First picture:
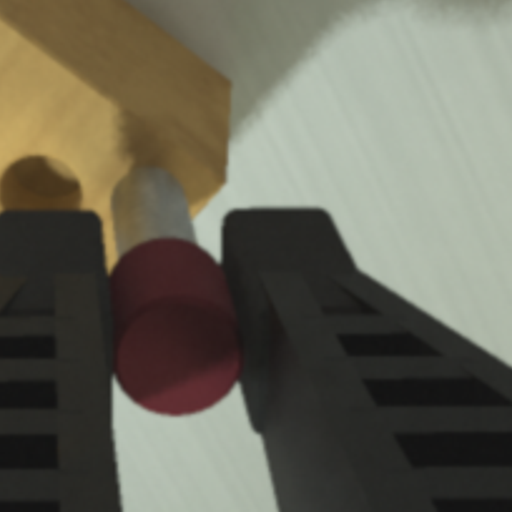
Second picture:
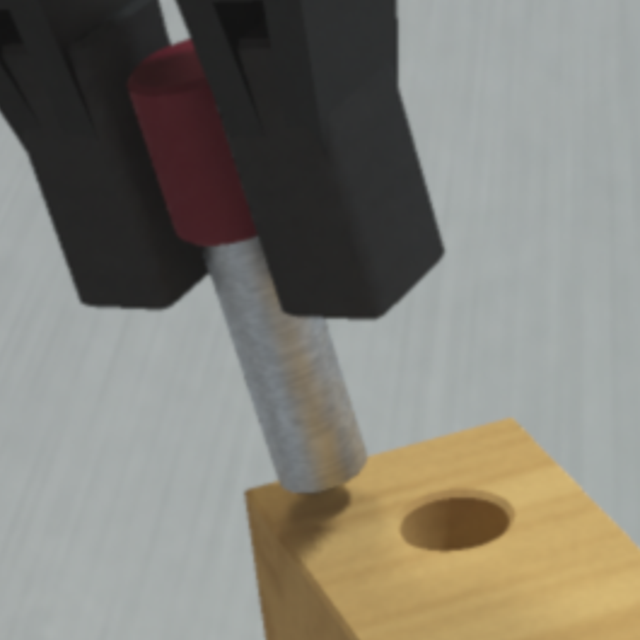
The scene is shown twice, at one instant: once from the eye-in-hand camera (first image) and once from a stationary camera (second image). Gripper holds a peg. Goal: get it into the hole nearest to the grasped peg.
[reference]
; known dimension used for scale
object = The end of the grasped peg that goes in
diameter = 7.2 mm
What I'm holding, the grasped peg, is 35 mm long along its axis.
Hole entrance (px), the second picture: (453, 519)
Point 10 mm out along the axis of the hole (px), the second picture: (441, 403)

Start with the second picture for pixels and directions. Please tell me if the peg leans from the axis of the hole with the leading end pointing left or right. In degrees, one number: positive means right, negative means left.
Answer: 9

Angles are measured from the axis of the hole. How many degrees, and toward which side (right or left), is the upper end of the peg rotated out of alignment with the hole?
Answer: 9° to the left

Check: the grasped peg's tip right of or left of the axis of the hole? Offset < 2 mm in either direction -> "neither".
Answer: Left

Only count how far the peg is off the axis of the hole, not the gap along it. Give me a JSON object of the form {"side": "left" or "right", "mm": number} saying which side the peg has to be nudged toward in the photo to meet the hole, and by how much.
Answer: {"side": "right", "mm": 9.4}
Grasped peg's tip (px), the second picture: (324, 471)
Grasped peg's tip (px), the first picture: (147, 201)
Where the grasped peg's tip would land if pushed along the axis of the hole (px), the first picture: (149, 190)

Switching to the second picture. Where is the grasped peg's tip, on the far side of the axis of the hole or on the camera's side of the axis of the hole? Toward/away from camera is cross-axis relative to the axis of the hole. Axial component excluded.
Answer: Far side
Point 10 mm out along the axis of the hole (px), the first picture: (25, 241)
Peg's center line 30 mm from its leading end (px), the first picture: (172, 331)
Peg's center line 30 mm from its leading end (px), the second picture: (212, 122)
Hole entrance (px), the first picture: (39, 196)
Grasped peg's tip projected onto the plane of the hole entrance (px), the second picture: (327, 499)

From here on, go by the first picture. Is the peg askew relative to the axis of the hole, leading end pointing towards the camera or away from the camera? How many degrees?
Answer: Away, 7°

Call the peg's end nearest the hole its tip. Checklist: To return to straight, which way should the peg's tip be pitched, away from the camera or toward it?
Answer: The tip should be pitched 7° toward the camera.

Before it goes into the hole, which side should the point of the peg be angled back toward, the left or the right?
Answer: It should be angled back toward the right.

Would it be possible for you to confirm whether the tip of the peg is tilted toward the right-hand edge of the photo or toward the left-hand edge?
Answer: It is tilted toward the left-hand edge.
